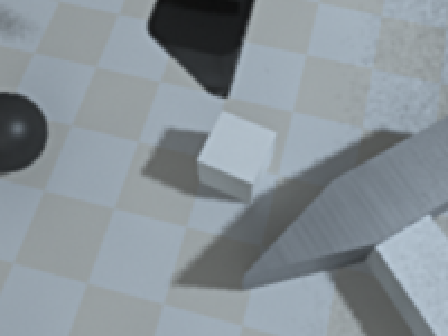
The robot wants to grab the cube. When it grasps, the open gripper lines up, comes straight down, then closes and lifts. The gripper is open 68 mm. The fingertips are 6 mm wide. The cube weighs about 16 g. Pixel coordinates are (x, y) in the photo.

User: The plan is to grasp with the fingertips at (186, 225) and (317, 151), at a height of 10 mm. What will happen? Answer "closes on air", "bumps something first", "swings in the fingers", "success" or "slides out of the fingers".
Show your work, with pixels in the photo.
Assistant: Way in: clear.
The fingers overlap it by 16 mm from their tips.
They meet a corner or a slope.
That's too steep for friction to hold.
Answer: slides out of the fingers
